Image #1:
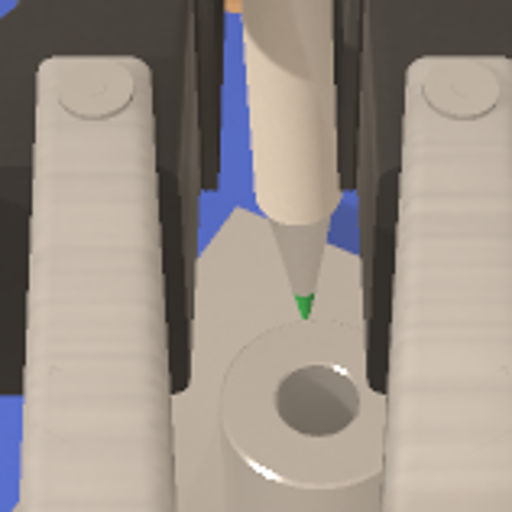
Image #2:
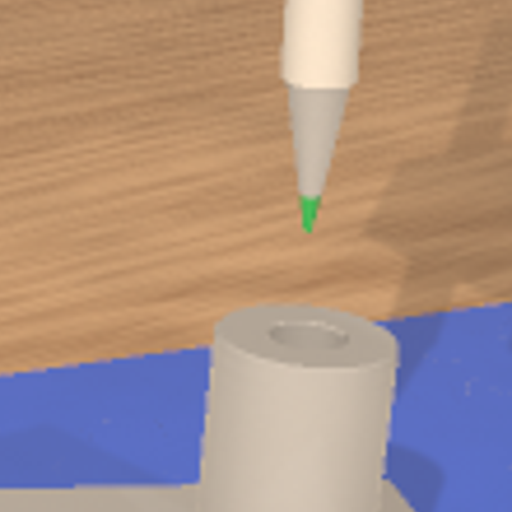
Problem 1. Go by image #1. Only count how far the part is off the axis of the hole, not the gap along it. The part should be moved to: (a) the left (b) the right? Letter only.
b

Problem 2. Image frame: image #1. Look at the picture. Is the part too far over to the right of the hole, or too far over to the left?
left

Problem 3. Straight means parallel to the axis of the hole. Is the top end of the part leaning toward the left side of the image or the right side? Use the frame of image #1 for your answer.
Left side
